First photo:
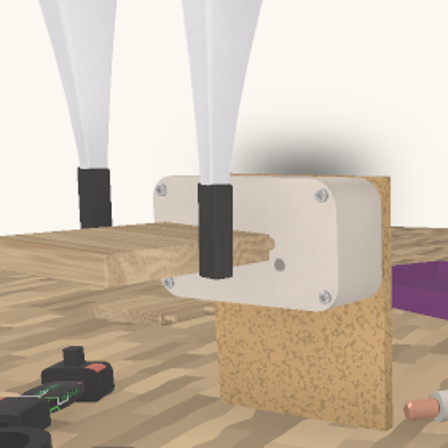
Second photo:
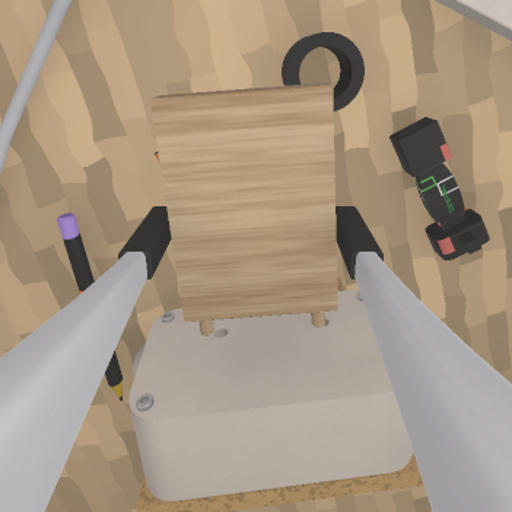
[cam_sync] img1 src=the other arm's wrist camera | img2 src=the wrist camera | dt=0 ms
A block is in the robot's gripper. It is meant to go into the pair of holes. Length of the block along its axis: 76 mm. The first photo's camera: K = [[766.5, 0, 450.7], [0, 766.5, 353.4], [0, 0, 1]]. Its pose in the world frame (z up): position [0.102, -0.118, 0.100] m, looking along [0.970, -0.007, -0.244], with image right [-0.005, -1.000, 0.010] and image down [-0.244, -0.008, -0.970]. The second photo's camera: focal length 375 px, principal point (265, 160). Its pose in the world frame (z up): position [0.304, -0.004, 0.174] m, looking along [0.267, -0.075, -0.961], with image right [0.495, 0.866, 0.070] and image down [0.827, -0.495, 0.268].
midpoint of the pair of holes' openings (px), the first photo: (240, 262)
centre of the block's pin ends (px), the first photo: (231, 238)
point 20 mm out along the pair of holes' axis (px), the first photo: (202, 268)
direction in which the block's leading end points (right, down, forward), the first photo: [0.43, -0.22, 0.88]
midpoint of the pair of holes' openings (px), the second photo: (271, 326)
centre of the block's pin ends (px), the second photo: (263, 328)
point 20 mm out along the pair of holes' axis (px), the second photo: (267, 276)
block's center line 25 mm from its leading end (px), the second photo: (256, 259)
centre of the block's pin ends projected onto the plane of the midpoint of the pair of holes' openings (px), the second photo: (264, 347)
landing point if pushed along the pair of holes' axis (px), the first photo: (245, 236)

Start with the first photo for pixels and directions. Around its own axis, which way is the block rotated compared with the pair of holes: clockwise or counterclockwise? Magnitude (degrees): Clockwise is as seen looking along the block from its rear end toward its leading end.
2.8 degrees clockwise

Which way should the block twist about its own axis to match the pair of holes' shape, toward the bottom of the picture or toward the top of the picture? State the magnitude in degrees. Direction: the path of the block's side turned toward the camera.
2.8 degrees up

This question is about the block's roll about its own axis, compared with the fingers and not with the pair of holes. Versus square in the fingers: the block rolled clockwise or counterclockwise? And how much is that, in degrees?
1.3 degrees counterclockwise

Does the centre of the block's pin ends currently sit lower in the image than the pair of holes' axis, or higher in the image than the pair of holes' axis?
higher

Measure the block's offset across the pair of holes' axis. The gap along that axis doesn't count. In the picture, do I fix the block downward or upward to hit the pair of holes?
Fix it downward in the picture.

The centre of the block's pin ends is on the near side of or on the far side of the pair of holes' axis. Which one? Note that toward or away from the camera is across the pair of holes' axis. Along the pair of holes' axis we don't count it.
near side

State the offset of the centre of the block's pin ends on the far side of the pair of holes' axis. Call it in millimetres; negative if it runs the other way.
-4.6
